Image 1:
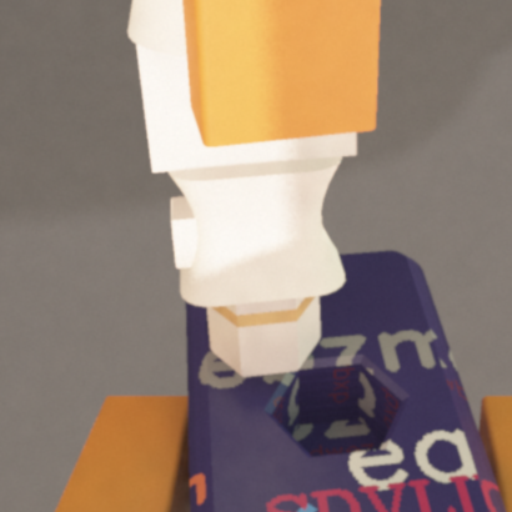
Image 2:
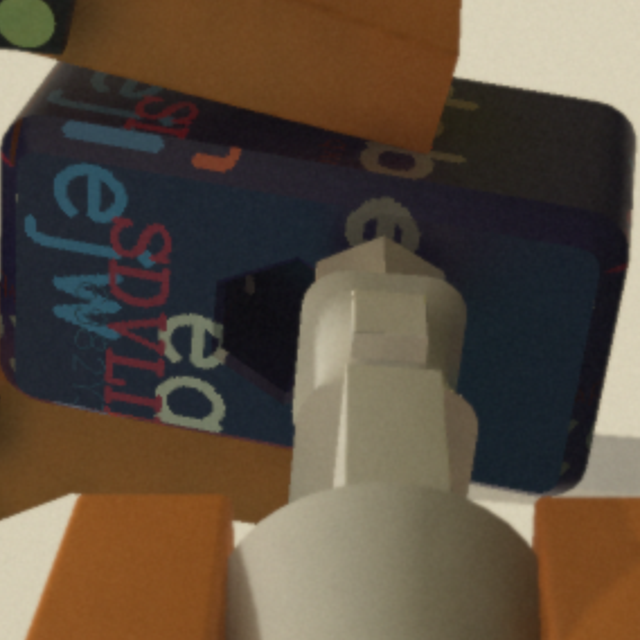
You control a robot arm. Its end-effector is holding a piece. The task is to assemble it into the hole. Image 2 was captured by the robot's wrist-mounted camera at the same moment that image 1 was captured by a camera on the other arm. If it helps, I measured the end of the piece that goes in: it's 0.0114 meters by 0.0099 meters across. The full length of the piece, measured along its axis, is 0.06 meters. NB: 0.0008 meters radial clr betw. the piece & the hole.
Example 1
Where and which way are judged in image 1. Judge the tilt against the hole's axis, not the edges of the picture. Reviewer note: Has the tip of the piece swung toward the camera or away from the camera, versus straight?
The tip has swung 10° toward the camera.

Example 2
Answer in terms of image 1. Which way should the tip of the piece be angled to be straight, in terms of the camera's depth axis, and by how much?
Away from the camera, 10°

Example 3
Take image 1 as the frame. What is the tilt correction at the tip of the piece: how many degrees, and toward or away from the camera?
10° away from the camera

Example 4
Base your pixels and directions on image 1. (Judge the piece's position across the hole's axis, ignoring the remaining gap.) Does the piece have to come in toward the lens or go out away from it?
in

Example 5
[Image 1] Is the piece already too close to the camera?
No

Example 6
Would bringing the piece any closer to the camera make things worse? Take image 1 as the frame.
No

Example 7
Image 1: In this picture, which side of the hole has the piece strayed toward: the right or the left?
It has strayed toward the left.

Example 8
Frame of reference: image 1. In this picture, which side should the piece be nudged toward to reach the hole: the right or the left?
It should be nudged toward the right.

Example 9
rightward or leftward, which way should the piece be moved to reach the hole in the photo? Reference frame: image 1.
rightward

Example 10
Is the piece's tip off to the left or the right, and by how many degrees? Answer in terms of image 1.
The right, 2°
